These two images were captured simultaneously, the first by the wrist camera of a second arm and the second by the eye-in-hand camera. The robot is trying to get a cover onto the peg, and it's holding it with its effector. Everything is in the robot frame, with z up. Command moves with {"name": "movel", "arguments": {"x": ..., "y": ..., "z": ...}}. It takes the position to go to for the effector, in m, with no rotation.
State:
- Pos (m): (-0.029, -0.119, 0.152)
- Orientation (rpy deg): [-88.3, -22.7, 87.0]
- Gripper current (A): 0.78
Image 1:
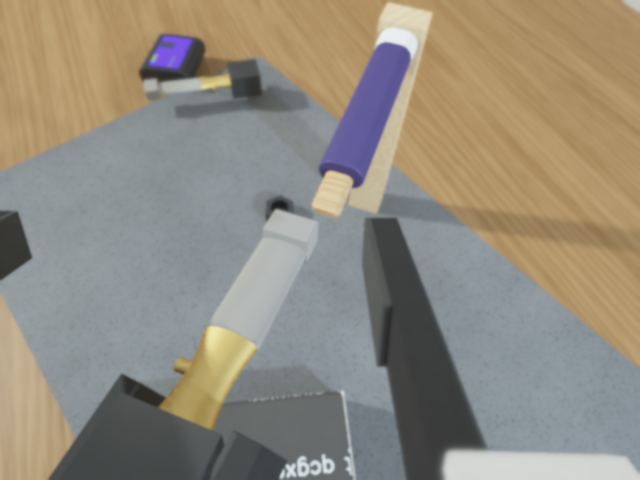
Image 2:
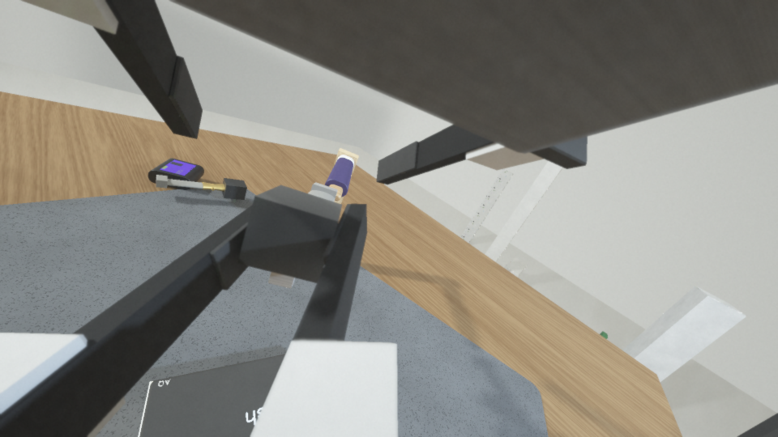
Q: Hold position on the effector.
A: {"name": "movel", "arguments": {"x": -0.029, "y": -0.119, "z": 0.152}}
